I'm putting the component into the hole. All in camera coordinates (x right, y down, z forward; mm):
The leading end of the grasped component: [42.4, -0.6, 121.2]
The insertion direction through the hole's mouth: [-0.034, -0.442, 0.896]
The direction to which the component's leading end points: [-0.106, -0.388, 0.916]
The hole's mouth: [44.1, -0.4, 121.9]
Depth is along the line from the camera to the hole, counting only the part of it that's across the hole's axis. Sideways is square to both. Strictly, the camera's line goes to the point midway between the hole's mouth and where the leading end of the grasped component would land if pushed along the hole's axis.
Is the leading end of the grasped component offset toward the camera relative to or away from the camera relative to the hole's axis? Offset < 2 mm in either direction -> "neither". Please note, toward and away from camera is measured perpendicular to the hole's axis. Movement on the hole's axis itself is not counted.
neither
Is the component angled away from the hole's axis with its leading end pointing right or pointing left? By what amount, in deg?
5 deg left
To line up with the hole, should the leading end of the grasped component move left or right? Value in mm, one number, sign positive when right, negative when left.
+1
